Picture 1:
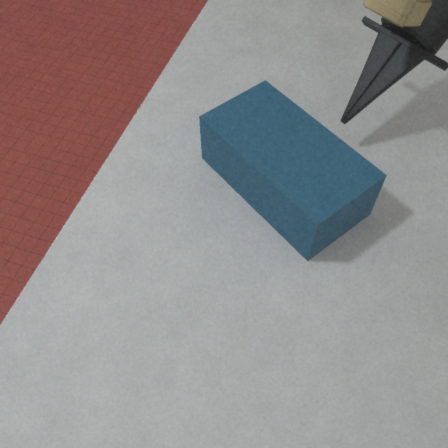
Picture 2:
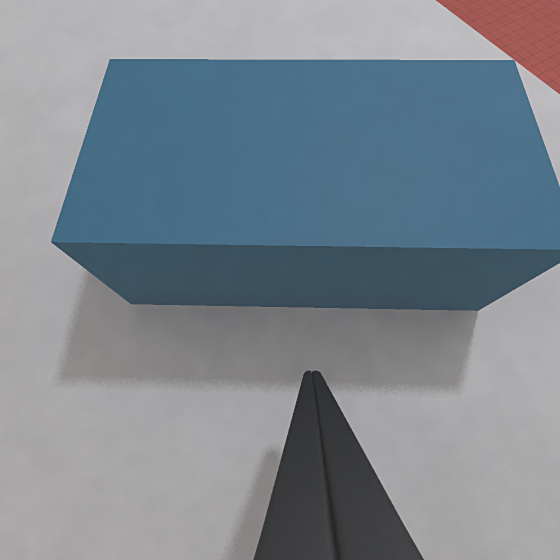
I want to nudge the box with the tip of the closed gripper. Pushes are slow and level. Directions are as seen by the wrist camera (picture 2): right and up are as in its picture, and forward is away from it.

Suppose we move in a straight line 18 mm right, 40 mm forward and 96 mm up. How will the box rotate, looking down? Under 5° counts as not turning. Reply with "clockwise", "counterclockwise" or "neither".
counterclockwise

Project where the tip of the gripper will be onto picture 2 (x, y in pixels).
[342, 150]

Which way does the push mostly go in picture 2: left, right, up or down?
up

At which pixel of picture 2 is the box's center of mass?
[305, 192]

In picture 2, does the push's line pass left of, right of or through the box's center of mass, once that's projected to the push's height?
Right of it

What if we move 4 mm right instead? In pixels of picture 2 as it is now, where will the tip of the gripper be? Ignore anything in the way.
[324, 375]

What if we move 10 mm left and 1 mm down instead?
[283, 378]

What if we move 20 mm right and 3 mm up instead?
[368, 367]
